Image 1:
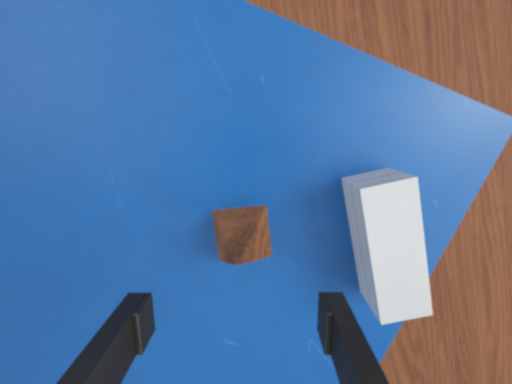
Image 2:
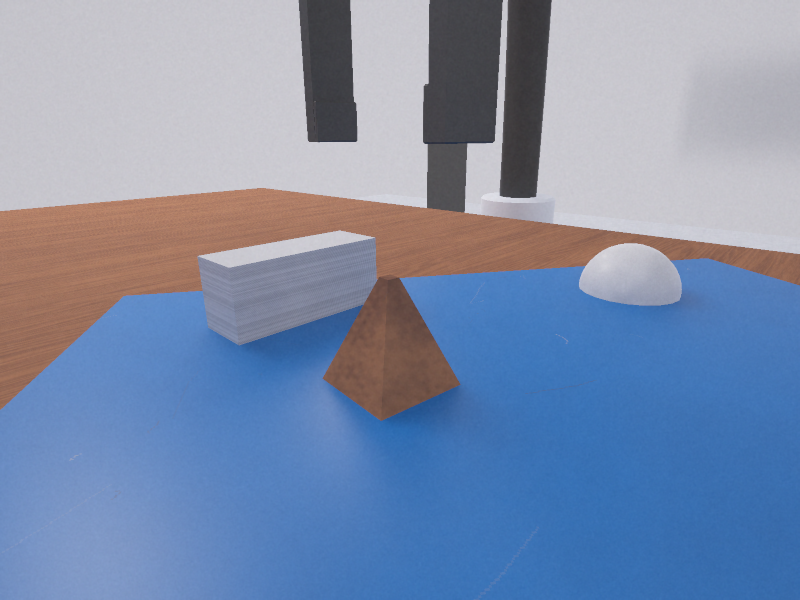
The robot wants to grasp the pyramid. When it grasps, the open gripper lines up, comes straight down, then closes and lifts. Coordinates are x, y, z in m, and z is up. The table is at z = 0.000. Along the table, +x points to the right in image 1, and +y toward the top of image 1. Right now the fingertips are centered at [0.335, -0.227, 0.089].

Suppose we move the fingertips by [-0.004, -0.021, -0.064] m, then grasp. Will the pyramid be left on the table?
Yes.

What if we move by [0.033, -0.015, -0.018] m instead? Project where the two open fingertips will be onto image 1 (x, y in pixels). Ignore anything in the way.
[237, 314] and [377, 314]

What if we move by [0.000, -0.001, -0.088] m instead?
[198, 235] and [292, 235]

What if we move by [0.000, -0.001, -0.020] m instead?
[168, 285] and [308, 285]

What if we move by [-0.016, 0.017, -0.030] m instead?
[140, 243] and [274, 242]

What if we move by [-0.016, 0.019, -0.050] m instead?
[154, 226] and [272, 226]
